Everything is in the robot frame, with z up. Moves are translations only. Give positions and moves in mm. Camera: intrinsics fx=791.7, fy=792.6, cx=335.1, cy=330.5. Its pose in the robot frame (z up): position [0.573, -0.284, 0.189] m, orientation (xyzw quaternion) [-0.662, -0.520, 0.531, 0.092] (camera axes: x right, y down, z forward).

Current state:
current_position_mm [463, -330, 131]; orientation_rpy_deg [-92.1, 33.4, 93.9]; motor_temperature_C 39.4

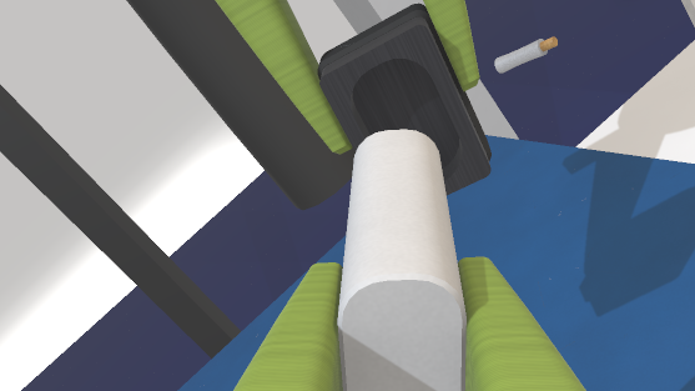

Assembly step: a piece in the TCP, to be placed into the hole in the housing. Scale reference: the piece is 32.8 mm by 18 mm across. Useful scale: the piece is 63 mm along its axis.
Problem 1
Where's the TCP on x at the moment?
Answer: 463

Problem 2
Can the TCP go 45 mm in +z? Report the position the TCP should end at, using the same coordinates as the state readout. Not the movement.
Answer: [463, -330, 176]
